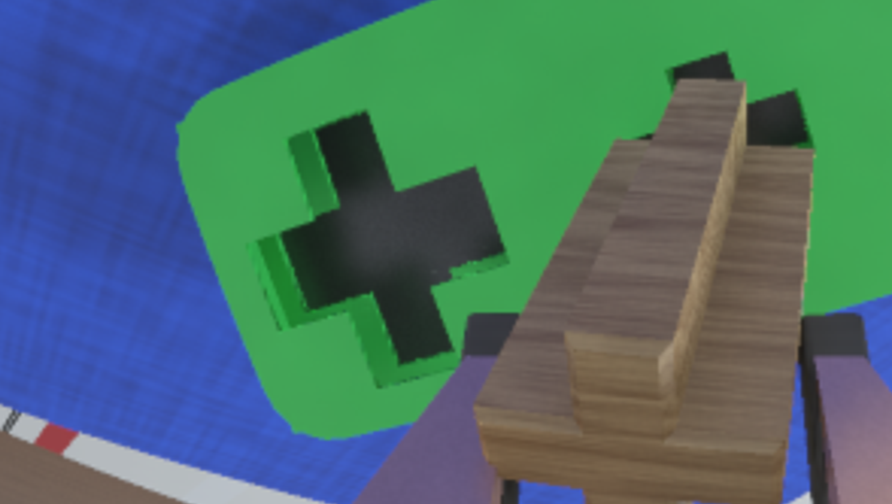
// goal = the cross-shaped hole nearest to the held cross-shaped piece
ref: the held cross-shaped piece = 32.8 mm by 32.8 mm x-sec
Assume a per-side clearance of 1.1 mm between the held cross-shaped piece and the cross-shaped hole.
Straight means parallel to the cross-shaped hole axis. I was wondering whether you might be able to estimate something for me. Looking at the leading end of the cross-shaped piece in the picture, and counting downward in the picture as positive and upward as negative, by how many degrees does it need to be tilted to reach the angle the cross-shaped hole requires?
+17°
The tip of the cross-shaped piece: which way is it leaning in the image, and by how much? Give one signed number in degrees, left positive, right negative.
-6°
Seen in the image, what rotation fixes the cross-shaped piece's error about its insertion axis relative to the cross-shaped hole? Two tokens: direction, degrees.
anticlockwise 18
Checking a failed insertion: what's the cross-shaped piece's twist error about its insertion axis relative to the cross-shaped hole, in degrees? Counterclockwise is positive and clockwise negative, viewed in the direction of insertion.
-18°
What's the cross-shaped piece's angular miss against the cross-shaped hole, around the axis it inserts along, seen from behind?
18 degrees clockwise
